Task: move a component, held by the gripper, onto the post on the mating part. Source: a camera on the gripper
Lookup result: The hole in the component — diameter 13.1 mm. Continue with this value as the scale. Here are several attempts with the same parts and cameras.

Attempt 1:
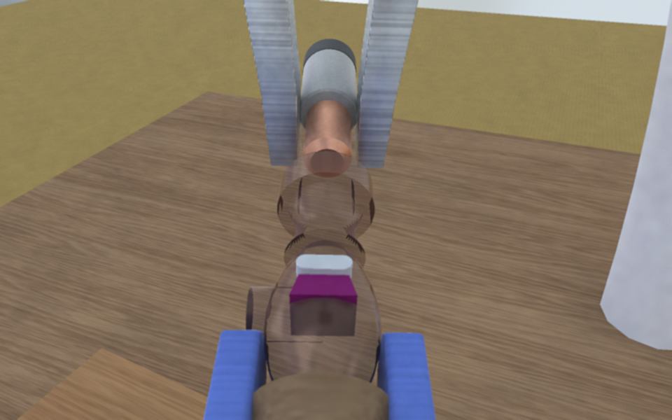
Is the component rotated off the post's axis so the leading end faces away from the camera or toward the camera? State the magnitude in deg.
0°
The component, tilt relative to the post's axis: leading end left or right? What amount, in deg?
0°
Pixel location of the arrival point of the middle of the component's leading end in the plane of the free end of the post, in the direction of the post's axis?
x=327, y=162
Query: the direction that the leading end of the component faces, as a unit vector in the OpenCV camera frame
[0.00, -0.65, 0.76]
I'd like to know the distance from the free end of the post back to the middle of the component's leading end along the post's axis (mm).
10.5 mm

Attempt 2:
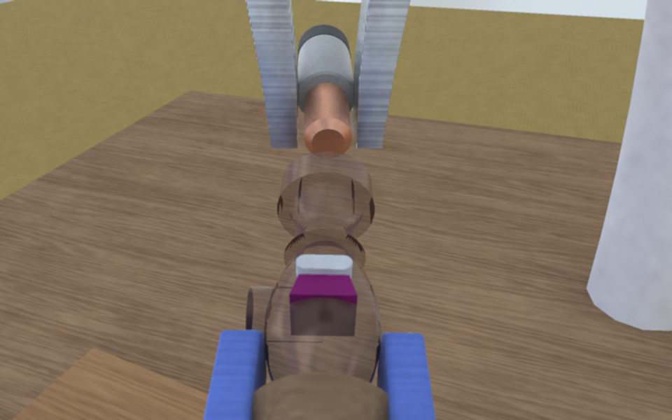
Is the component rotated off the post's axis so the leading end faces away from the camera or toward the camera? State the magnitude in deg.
0°
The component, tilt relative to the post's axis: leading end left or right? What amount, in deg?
Right, 2°
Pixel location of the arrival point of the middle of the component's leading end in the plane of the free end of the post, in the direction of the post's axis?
x=325, y=151
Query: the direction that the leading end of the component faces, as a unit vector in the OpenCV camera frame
[0.00, -0.65, 0.76]
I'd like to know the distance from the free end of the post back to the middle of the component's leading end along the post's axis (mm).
15.6 mm

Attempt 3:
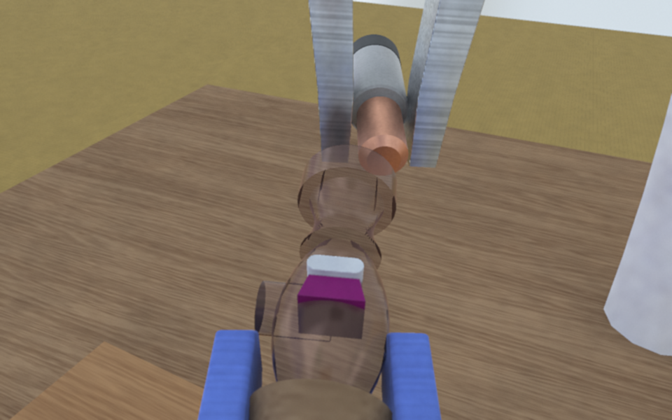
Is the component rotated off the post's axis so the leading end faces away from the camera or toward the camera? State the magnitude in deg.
Toward, 2°
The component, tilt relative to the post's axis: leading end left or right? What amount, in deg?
Right, 6°
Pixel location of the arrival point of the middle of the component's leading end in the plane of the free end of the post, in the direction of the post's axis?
x=348, y=159
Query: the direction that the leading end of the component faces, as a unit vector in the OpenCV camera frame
[0.10, -0.68, 0.72]
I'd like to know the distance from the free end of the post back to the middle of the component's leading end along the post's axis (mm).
9.1 mm

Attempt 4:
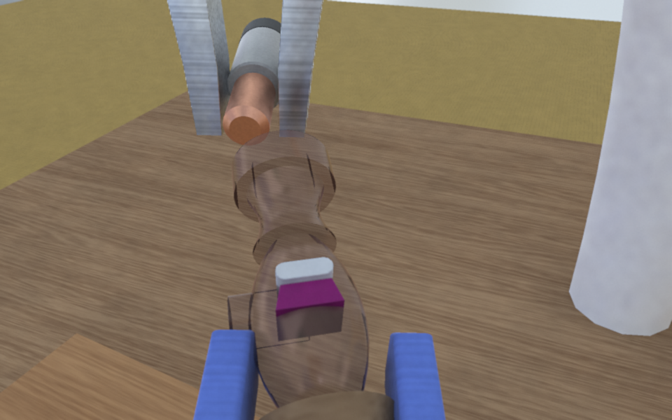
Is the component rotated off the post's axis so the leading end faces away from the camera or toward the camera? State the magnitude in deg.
Toward, 8°
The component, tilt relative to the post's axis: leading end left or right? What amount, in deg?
Left, 13°
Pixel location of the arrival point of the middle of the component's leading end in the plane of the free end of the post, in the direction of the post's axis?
x=288, y=111
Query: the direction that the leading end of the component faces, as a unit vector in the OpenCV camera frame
[-0.19, -0.76, 0.62]
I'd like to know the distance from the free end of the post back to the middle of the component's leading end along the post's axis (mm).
23.7 mm
